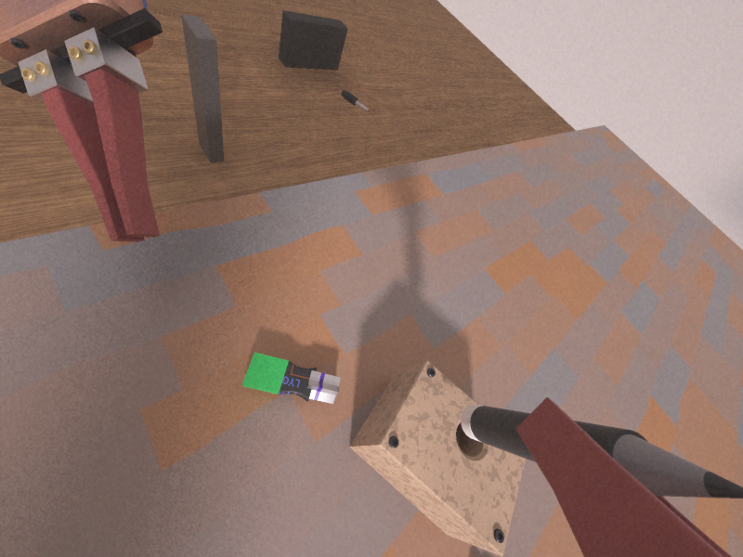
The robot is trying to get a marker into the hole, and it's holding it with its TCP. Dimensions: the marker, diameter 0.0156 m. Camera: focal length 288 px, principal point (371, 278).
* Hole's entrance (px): (472, 437)
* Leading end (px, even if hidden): (474, 421)
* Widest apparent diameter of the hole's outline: 38 px
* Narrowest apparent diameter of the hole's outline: 26 px
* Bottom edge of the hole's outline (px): (476, 456)
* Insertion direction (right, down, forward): [-0.36, 0.48, 0.80]
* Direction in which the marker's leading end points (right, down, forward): [-0.23, 0.31, 0.92]
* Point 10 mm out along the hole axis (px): (484, 436)
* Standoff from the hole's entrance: 16 mm
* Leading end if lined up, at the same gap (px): (493, 436)
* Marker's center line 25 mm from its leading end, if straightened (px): (512, 415)
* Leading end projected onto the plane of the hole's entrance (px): (454, 423)

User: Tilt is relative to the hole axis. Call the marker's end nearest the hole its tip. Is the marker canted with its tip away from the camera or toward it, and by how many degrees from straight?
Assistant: Tip away from the camera, 9°

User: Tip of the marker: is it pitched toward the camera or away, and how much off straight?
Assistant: Away, 9°

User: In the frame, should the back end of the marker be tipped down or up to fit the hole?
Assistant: up

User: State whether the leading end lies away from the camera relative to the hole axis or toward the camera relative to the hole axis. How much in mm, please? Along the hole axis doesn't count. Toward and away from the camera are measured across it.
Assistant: 9 mm toward

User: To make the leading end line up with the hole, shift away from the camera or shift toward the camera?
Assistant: Away
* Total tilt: 14 deg
